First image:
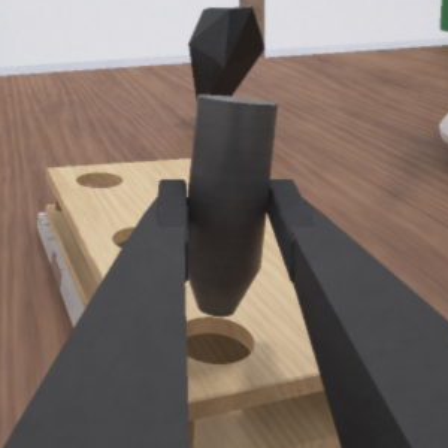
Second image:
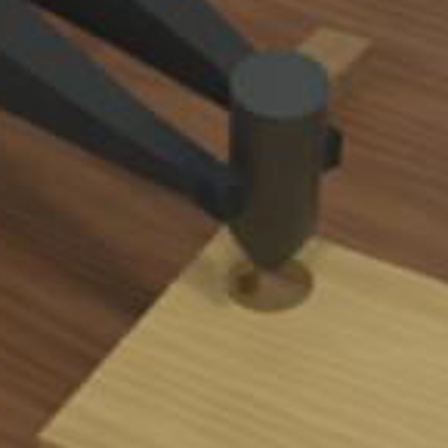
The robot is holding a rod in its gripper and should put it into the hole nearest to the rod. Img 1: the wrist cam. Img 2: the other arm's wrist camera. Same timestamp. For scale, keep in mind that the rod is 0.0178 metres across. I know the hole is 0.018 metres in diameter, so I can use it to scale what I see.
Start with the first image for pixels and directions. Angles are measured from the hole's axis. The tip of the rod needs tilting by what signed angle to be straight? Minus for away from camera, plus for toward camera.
-8°

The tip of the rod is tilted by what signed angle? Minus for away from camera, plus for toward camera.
+8°

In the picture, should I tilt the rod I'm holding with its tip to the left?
No

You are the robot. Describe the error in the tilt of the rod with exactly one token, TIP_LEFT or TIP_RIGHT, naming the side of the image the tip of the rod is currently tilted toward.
TIP_LEFT

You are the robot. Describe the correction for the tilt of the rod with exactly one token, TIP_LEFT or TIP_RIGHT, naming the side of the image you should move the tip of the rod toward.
TIP_RIGHT
